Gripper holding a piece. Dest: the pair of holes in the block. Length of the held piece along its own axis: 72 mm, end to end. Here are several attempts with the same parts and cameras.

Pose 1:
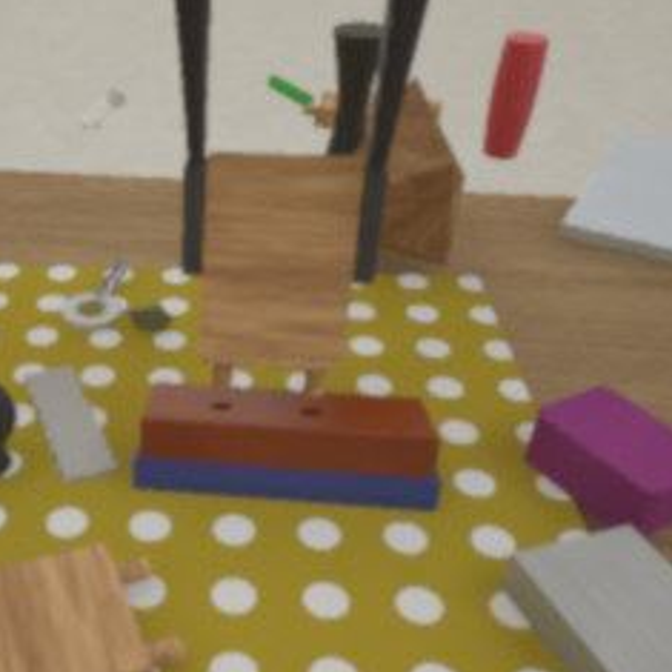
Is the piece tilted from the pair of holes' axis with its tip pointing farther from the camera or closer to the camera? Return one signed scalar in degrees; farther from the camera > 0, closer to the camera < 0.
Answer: 0.0
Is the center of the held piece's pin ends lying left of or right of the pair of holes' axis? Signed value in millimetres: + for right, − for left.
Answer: 0.0
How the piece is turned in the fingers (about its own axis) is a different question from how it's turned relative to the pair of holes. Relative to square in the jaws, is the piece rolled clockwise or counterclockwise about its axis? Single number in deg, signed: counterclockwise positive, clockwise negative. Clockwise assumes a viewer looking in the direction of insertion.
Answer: 0.0
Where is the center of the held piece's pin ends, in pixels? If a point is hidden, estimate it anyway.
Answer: (267, 391)
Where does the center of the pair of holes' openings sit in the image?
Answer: (265, 409)
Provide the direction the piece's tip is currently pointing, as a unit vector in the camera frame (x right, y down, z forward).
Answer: [-0.02, 0.93, 0.37]
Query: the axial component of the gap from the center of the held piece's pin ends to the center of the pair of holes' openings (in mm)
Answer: 5.9 mm

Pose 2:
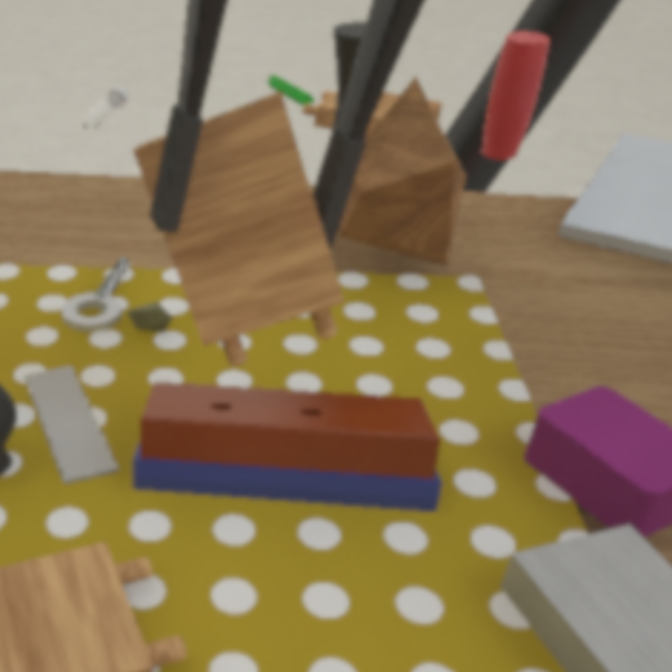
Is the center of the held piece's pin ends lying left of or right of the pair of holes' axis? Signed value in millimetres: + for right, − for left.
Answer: 3.8
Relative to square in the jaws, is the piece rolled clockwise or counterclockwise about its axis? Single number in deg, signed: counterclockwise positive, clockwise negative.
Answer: -25.5
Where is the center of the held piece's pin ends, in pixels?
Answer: (282, 349)
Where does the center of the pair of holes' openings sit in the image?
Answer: (265, 409)
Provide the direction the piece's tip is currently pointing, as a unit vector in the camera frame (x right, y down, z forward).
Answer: [0.35, 0.88, 0.33]
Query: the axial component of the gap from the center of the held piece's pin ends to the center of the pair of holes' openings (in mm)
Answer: 20.2 mm

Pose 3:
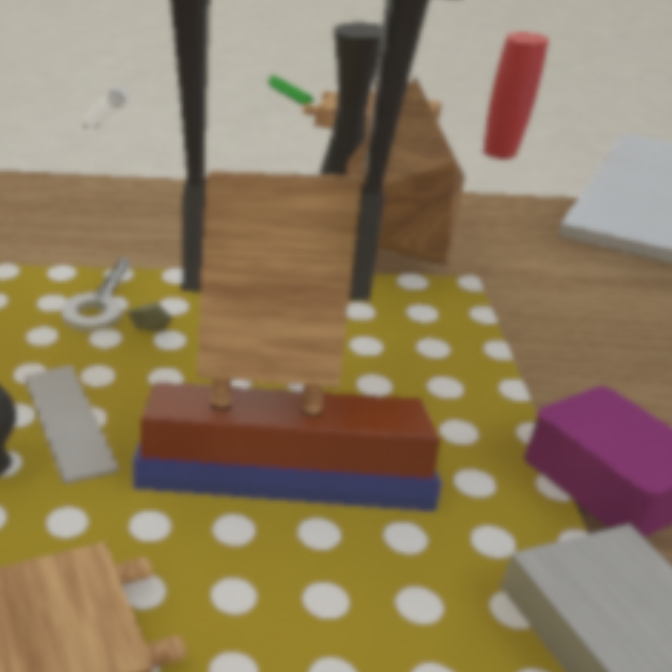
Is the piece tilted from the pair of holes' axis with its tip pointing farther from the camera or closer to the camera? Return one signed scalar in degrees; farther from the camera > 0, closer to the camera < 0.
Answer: -2.3
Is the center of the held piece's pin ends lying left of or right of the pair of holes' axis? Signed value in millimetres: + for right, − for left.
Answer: -0.2
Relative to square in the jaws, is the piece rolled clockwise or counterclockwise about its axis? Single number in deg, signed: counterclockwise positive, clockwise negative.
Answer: 0.0
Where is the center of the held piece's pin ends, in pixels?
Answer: (265, 408)
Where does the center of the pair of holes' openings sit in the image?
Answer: (265, 409)
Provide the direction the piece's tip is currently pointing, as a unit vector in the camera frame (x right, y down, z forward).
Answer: [-0.03, 0.94, 0.34]
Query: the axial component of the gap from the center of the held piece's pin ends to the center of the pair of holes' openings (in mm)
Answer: 0.4 mm

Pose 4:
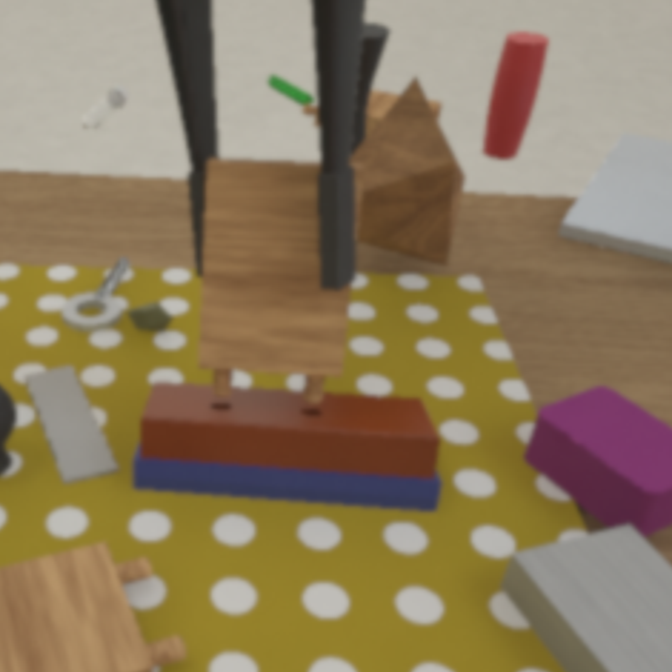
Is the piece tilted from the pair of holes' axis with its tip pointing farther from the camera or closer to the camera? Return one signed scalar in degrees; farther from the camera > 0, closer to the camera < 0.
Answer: -0.3
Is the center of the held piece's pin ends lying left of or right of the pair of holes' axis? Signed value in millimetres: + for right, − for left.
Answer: 0.0
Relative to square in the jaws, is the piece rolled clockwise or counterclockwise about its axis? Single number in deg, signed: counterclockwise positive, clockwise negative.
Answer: 30.5
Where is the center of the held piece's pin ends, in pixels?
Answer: (266, 397)
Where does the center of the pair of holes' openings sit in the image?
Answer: (265, 409)
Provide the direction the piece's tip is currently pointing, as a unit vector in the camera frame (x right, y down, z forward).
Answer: [-0.02, 0.93, 0.37]
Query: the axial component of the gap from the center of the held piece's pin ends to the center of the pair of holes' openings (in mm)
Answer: 4.0 mm

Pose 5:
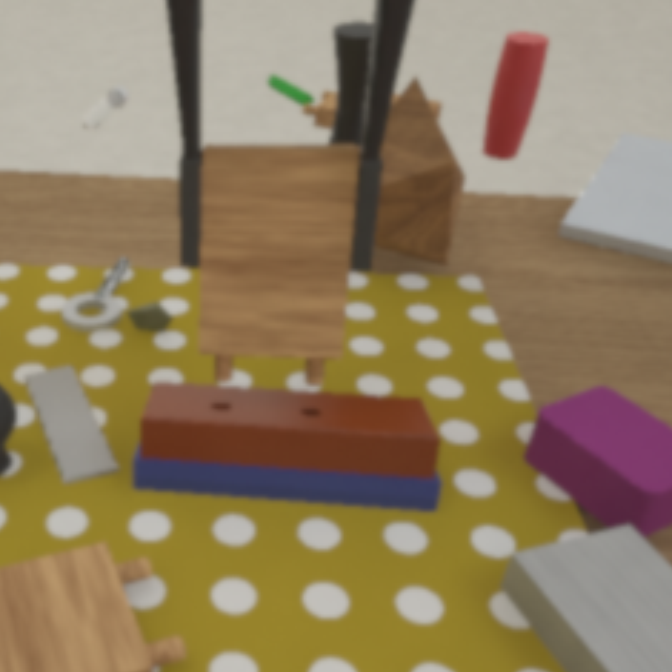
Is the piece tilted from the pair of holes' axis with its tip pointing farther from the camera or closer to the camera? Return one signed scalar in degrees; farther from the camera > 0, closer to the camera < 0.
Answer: 0.5
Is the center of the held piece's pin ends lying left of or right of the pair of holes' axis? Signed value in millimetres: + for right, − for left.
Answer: 0.0
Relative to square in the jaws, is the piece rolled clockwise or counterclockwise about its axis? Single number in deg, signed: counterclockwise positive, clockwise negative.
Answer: -0.1
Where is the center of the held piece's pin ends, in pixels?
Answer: (268, 381)
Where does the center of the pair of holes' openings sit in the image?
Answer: (265, 409)
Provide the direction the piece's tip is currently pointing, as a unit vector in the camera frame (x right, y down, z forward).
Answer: [0.00, 0.93, 0.38]
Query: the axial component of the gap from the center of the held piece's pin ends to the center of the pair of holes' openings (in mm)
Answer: 8.3 mm

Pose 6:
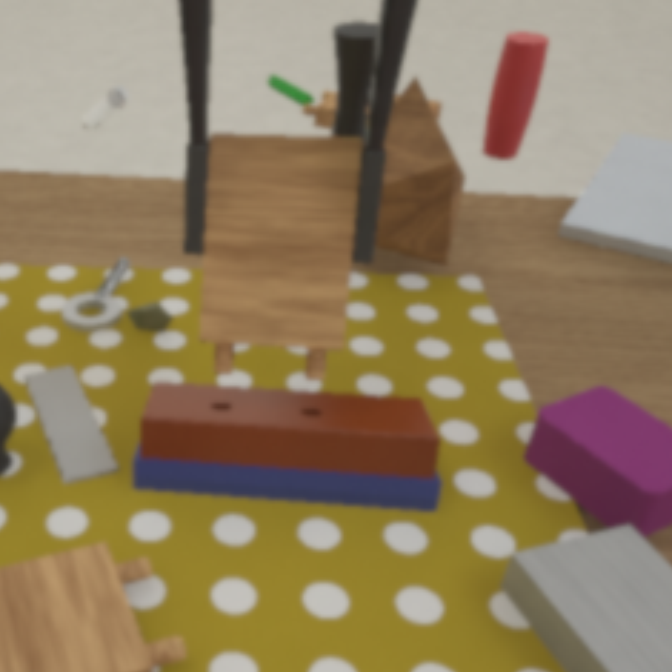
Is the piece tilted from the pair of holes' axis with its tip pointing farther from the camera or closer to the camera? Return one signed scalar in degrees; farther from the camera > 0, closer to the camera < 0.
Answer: -10.5
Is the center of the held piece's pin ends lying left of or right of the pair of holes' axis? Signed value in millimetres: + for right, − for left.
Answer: 0.0
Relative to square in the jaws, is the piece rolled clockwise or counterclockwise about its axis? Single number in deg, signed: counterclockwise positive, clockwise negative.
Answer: 0.0
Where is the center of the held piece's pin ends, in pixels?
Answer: (268, 376)
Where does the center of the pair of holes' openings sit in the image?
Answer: (265, 409)
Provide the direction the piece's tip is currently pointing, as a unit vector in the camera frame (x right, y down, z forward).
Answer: [-0.04, 0.98, 0.20]
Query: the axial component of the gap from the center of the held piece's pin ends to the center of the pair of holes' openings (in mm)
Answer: 11.2 mm
